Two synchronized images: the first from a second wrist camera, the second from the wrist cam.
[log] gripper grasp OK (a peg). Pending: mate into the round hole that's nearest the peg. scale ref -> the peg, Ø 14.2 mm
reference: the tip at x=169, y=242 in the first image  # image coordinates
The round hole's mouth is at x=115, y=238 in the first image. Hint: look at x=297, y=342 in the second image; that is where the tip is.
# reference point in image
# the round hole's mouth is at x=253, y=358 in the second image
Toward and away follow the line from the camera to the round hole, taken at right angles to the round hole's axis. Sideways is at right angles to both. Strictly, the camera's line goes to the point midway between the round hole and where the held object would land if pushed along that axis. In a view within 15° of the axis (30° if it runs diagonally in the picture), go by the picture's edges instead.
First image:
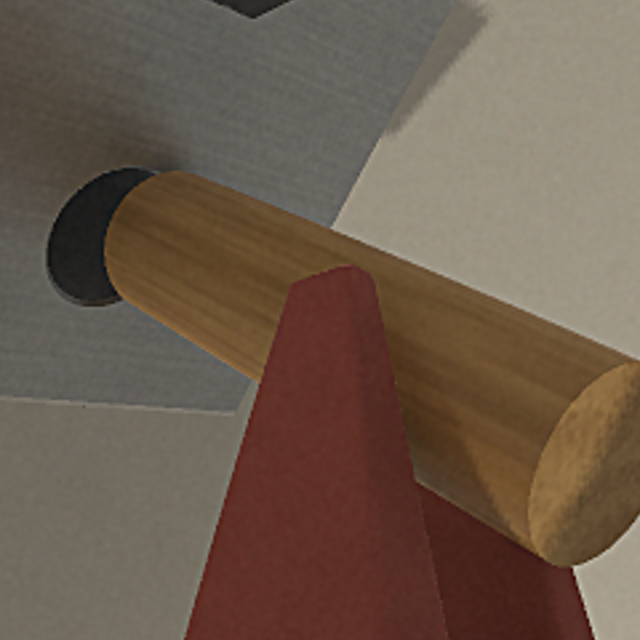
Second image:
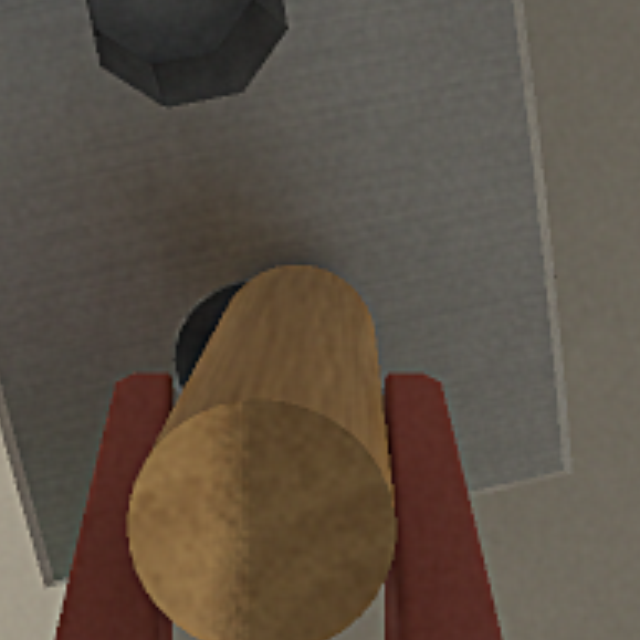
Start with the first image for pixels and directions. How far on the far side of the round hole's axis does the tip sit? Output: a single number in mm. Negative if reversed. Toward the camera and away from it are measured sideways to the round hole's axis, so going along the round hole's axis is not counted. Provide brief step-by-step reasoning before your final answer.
The first image: tip at x=169, y=242, round hole at x=115, y=238
The second image: tip at x=297, y=342, round hole at x=253, y=358
Let g be the gap along the axis, d the offset away from the first image's camera, and s the offset downward in the first image
s ≈ -3.2 mm
In the first image it looks 4.2 mm out along the axis: 0.68 g + 0.73 d + 0.02 s = 4.2
In the second image it looks 4.2 mm across the axis (right is positive): 0.87 d - 0.49 s = 4.2
Solving: g = 3.0 mm, d = 3.0 mm
So: 3.0
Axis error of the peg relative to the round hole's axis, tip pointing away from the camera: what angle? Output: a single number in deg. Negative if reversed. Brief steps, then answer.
If it were straight, the peg would be seen about 45° from end-on
It's seen about 33° from end-on
Its tail end leans 45 - 33 = 12° toward the camera, so its tip points away from the camera
So: 12
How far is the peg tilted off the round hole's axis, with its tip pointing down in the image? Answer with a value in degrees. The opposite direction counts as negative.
7
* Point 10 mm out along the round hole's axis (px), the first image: x=169, y=287
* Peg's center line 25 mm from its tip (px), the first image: x=320, y=319
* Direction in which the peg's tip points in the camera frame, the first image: [-0.66, -0.38, 0.65]
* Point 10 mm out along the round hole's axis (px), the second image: x=267, y=398
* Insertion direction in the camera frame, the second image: [-0.14, -0.41, 0.90]
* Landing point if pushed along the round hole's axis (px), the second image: x=292, y=331
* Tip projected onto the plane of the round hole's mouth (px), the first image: x=153, y=228
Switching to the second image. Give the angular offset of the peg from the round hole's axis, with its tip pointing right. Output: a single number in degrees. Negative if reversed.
6
